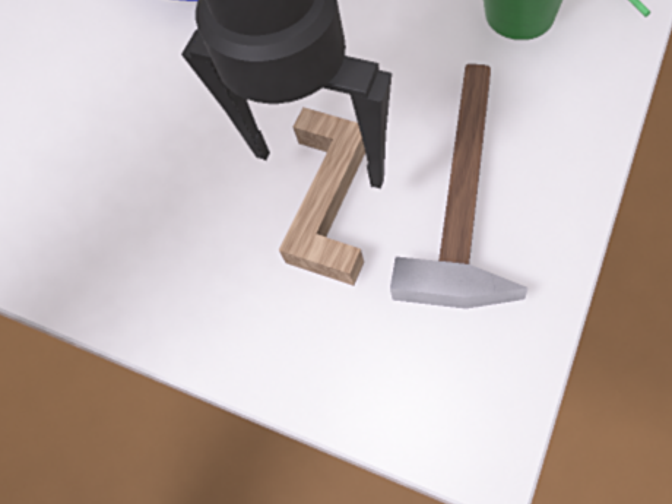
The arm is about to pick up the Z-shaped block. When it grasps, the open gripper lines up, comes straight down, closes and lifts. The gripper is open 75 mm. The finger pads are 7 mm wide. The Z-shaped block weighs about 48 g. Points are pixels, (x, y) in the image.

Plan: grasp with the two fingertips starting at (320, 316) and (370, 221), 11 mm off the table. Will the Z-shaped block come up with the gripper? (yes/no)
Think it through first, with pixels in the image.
Way in: clear.
The fingers overlap it by 13 mm from their tips.
Width at the pads: 19 mm
Once gripped, the pads press on it head-on.
Weight: about 48 g
Center of mass: (327, 192), 58 mm horizontally from the middle of where it's gripped
The pads can hold that.
Answer: yes
